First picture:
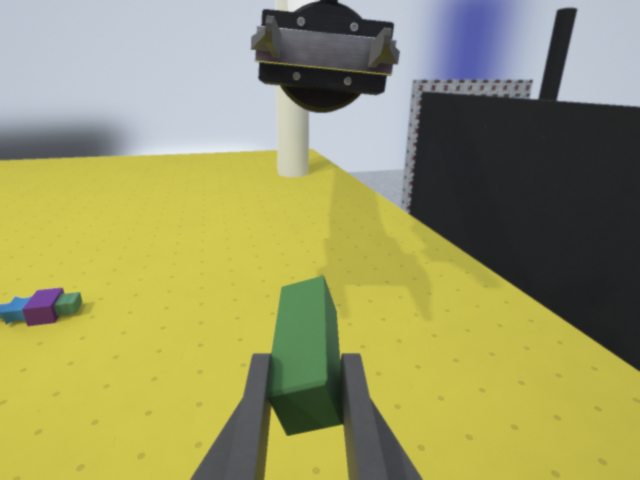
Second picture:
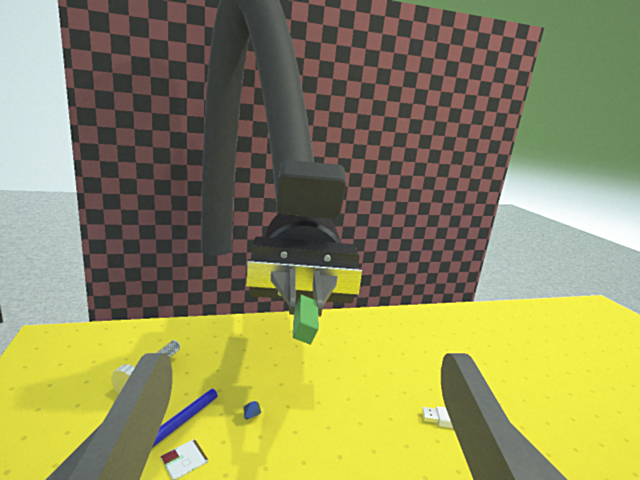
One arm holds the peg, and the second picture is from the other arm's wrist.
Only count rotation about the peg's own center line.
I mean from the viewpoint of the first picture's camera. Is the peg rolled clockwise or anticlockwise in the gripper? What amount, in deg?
anticlockwise, 18 degrees
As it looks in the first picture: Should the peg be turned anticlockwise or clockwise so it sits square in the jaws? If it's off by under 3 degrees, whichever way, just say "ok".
clockwise
